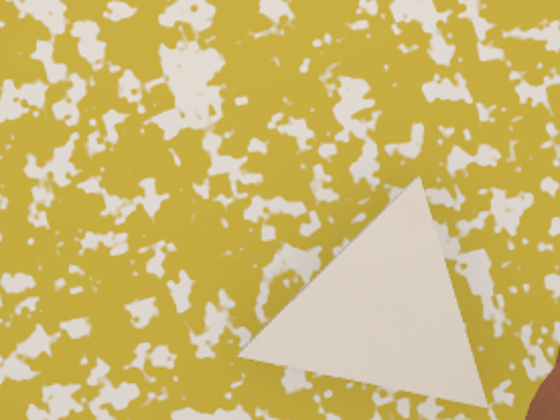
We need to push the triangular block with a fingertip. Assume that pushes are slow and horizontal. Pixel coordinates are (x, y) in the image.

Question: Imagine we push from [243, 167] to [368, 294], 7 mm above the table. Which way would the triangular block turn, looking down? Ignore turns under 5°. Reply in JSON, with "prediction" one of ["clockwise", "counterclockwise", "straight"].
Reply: {"prediction": "straight"}
